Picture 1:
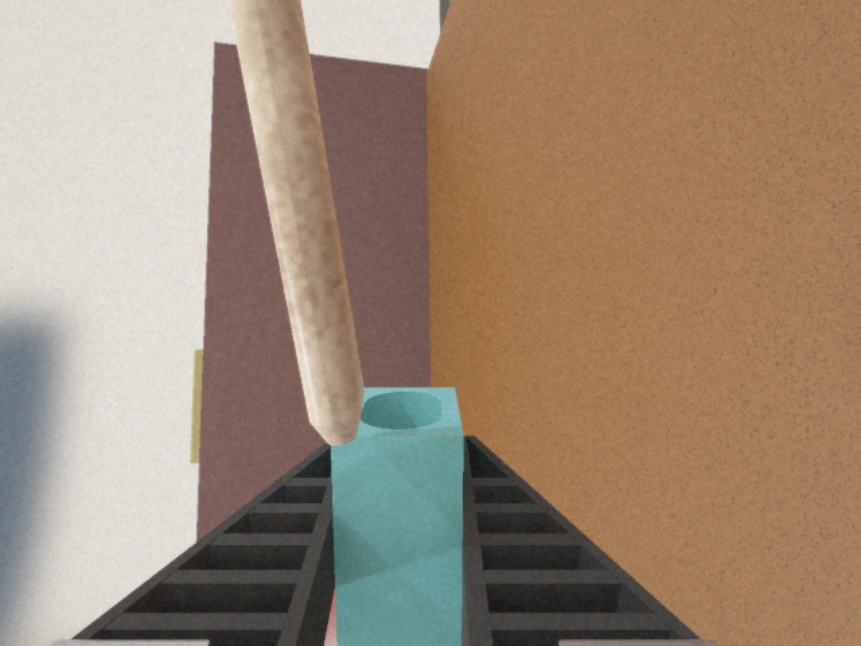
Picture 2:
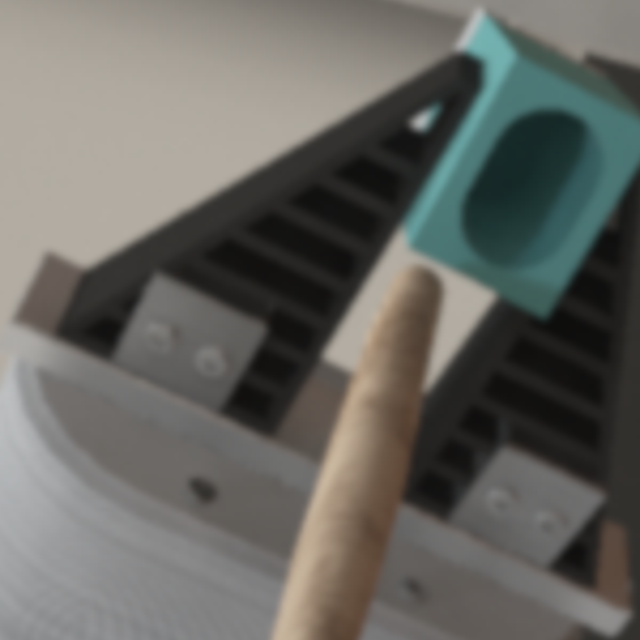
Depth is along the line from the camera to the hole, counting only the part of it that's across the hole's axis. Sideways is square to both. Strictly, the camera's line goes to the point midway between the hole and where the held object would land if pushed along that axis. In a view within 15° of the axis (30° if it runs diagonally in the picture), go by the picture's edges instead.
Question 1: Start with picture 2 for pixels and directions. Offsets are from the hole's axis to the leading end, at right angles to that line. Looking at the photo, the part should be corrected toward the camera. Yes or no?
Yes

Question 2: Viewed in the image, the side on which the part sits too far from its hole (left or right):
Left

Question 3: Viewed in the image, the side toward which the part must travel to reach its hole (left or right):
Right

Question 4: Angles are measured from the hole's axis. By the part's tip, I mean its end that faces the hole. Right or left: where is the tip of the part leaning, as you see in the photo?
right

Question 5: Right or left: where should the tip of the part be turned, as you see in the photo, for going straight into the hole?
left

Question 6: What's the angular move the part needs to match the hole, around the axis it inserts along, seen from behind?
4 degrees clockwise
